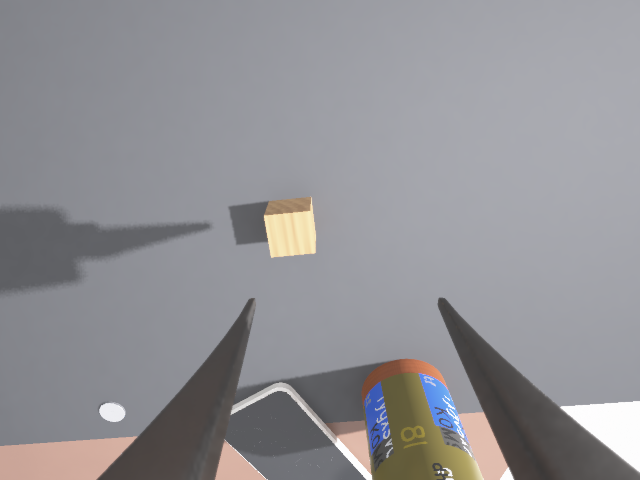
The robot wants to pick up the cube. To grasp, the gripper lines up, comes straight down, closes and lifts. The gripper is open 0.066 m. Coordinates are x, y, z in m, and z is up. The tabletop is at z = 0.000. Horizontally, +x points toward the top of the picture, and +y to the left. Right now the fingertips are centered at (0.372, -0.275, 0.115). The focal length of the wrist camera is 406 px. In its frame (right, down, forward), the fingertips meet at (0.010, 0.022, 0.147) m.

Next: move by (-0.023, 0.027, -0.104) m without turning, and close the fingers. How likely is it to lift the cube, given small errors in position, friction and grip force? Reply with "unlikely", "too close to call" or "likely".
likely
